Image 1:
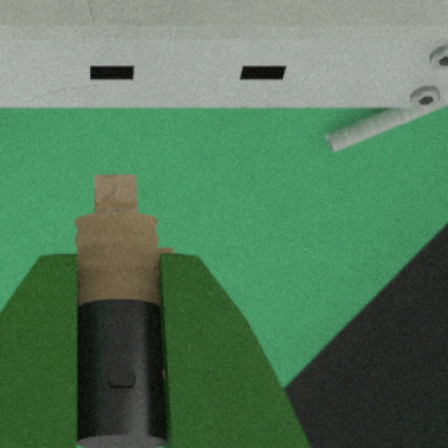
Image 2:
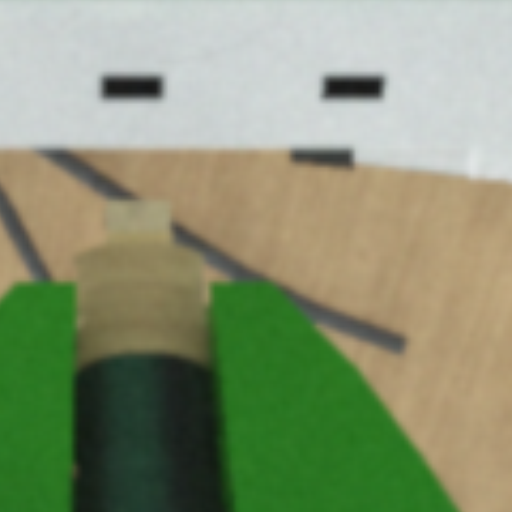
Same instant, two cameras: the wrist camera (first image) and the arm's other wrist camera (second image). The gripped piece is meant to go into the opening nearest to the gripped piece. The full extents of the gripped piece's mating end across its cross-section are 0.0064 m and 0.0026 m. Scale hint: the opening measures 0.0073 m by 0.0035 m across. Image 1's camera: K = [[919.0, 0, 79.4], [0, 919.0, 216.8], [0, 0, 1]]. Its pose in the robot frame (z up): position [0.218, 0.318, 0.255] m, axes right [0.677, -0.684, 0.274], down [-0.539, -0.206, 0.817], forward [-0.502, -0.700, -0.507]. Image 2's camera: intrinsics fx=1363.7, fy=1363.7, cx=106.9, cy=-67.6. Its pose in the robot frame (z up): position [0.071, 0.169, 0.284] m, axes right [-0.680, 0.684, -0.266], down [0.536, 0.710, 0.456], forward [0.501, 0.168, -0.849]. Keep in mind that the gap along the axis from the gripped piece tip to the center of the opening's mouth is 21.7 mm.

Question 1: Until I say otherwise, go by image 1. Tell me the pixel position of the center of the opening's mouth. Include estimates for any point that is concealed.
(111, 73)

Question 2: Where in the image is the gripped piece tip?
(114, 179)

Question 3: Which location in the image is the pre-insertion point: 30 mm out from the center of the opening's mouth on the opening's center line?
(116, 224)

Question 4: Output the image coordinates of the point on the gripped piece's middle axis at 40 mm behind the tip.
(121, 426)

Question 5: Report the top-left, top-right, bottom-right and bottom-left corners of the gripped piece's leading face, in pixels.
(94, 174), (135, 174), (135, 183), (94, 183)

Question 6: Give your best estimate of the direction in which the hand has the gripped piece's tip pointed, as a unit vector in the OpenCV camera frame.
[0.00, -0.85, 0.53]

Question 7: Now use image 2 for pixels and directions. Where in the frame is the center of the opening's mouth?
(132, 87)

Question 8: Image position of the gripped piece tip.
(137, 209)

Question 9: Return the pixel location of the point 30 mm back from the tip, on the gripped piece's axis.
(146, 448)

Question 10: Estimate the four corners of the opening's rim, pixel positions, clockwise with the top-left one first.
(100, 74), (164, 74), (163, 99), (100, 99)

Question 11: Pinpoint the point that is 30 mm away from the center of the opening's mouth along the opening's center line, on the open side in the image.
(139, 266)

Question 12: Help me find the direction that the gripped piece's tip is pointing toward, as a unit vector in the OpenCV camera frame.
[-0.01, -0.47, 0.88]

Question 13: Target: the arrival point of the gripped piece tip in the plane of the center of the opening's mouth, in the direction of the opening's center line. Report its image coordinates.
(132, 87)

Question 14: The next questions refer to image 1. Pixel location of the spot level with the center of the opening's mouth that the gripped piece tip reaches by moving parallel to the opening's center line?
(111, 73)
